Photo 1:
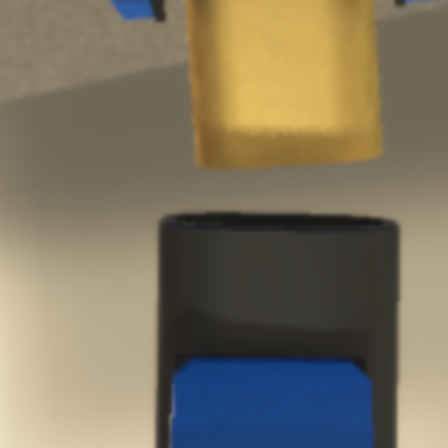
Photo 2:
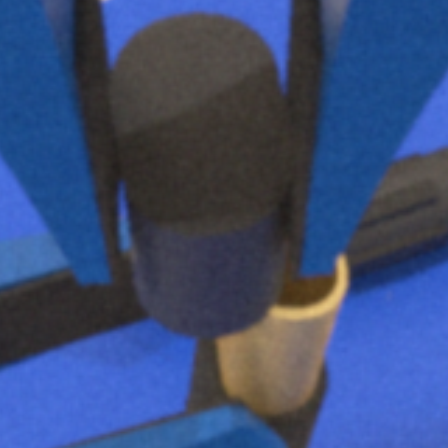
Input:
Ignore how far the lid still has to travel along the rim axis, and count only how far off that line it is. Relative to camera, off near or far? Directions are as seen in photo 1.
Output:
Near
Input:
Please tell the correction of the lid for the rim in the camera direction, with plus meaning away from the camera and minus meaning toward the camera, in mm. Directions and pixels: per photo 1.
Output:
+8 mm
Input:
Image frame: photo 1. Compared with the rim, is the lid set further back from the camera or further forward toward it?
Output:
Further forward
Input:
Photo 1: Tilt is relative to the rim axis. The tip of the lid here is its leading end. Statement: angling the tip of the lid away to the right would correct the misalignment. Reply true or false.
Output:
false
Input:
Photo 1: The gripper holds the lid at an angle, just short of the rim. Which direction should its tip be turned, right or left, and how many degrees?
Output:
Left, 5 degrees
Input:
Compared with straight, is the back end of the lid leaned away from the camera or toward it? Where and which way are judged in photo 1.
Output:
Toward the camera
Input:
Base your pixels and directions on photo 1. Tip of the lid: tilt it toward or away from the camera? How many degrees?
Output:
Toward, 5°
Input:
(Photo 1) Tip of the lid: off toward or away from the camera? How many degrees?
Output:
Away, 5°
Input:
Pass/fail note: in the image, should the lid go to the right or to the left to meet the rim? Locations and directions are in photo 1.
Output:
To the right
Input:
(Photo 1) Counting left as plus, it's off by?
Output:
1 mm
